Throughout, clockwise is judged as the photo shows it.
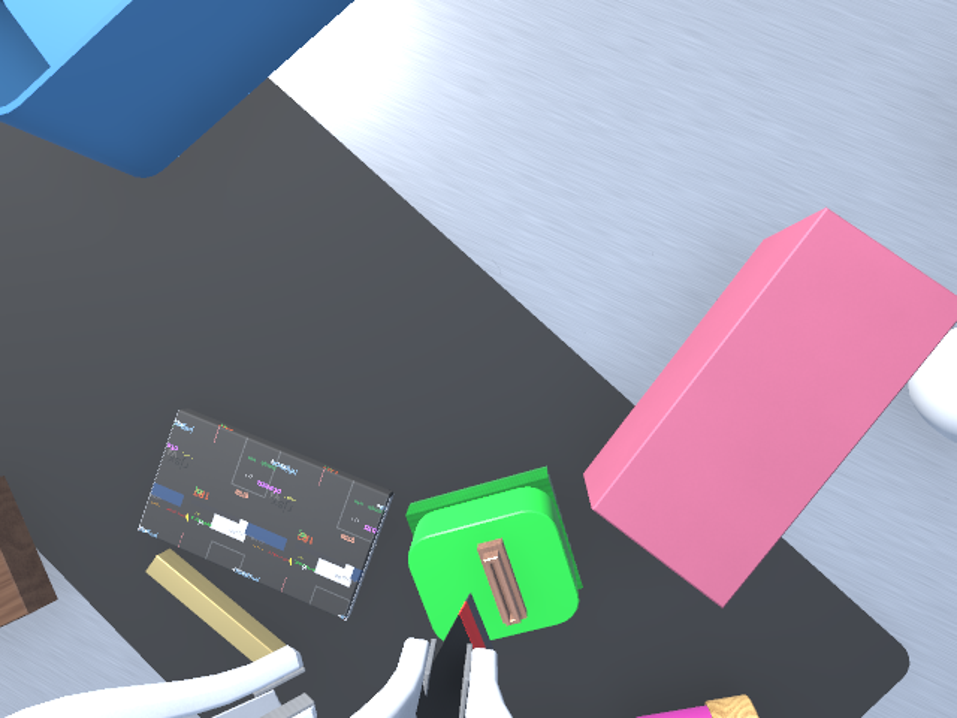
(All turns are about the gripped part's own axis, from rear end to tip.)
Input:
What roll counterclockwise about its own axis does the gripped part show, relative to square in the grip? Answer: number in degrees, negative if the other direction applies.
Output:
29
